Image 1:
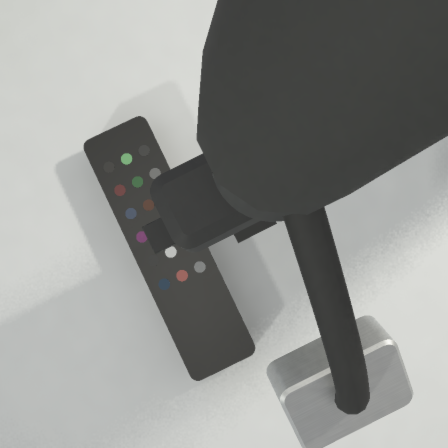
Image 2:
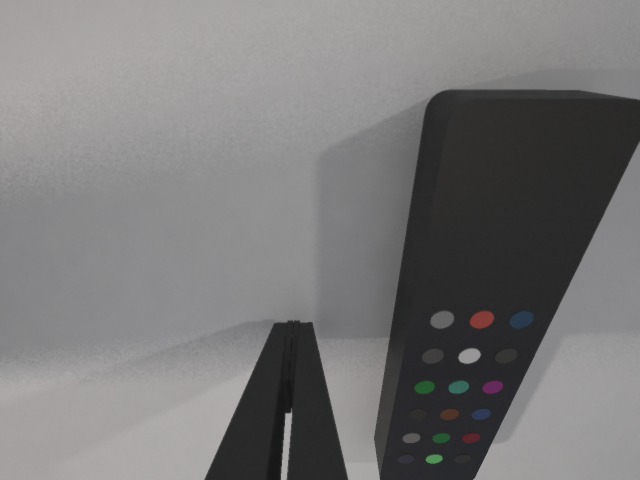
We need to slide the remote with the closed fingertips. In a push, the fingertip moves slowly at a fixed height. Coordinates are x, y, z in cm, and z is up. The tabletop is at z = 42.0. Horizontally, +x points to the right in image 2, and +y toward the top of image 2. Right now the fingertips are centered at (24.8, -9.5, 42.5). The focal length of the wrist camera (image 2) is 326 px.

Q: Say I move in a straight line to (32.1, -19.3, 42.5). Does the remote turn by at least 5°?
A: Yes.

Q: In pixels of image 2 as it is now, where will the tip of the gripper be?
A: (443, 471)
